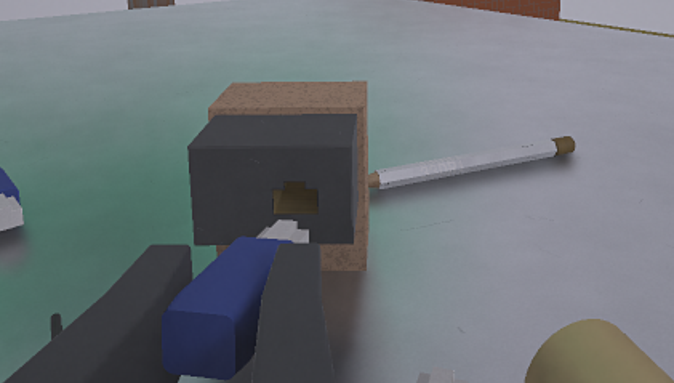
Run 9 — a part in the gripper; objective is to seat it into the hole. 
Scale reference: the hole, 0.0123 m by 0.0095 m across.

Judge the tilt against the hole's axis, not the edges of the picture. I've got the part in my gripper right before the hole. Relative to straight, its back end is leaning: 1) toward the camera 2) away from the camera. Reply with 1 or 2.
1
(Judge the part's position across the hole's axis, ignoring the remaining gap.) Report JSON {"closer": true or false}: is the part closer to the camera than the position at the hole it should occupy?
{"closer": false}
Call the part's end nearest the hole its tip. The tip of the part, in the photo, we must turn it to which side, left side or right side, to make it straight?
left
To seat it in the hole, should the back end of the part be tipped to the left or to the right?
right
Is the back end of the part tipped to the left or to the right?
left
